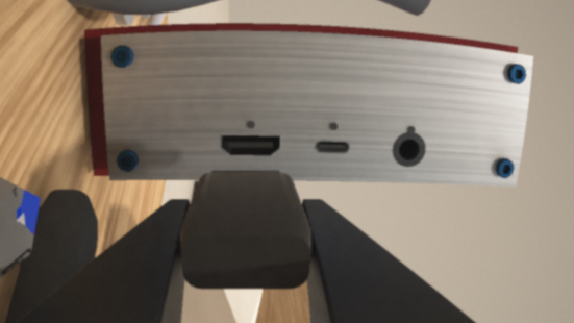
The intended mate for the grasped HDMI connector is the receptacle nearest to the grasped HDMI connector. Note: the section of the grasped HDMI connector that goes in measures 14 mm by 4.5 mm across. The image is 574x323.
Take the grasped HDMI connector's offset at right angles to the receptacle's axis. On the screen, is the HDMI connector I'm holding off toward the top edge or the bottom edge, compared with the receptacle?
bottom

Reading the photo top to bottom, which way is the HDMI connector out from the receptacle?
Toward the bottom

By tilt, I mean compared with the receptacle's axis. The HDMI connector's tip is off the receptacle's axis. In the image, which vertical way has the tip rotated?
Down

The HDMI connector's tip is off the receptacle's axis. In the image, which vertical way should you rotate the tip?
Up

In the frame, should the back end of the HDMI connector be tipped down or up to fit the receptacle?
down

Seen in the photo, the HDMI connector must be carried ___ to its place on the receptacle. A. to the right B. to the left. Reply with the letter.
A

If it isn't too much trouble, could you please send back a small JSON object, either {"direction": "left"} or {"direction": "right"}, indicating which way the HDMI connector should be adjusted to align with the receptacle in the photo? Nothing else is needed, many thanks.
{"direction": "right"}
